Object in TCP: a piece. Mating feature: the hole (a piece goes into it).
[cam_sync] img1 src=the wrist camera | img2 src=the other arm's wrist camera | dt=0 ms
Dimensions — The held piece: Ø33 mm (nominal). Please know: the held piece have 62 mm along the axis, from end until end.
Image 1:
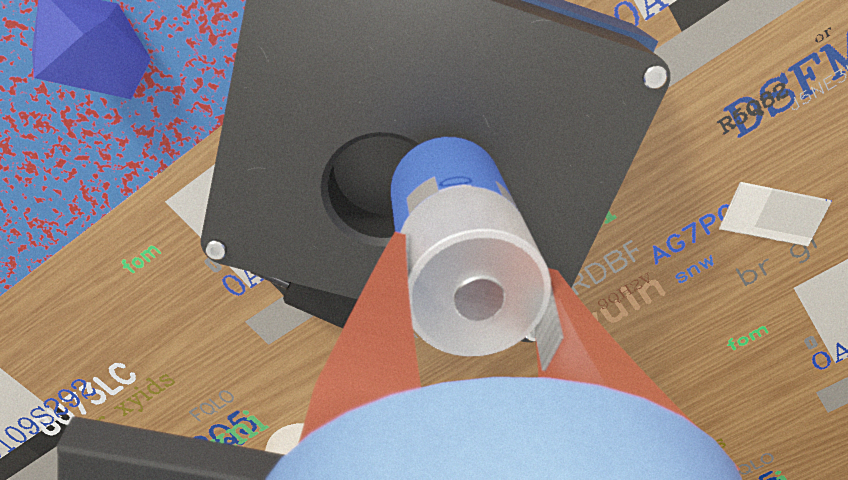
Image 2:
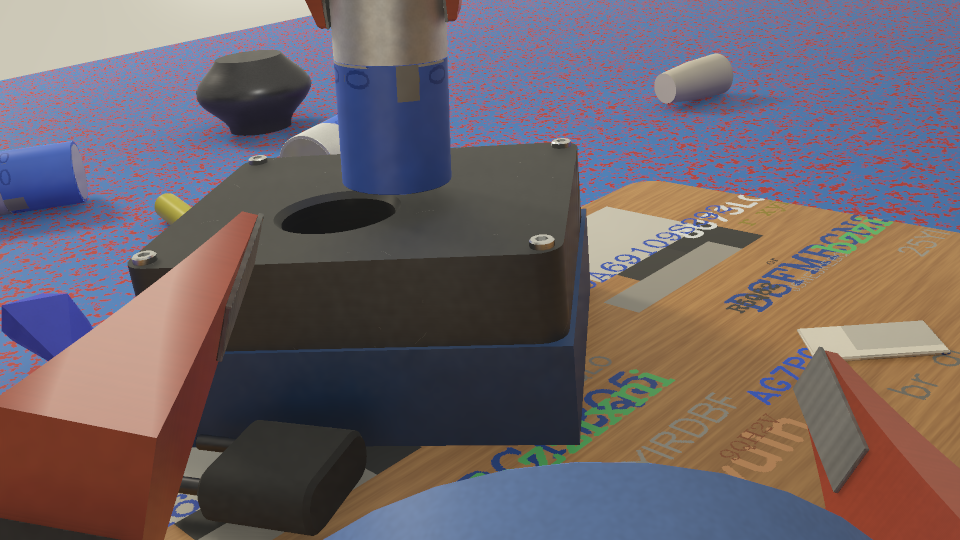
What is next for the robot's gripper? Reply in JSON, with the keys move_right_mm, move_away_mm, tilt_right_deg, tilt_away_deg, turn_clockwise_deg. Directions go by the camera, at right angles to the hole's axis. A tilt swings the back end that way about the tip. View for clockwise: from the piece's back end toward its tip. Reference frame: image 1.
{"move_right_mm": -19.1, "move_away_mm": 3.4, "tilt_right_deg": -4, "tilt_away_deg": 0, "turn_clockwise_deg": 0}
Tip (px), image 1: [445, 189]
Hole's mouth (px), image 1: [382, 191]
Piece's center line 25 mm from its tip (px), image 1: [456, 225]
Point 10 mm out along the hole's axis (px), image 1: [381, 205]
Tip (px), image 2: [397, 179]
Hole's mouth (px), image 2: [337, 211]
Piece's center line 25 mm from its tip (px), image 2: [392, 97]
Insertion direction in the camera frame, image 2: [0.09, 0.92, 0.38]
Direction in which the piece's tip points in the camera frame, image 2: [0.02, 0.93, 0.37]
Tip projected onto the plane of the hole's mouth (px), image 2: [399, 198]
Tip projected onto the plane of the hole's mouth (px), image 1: [445, 181]
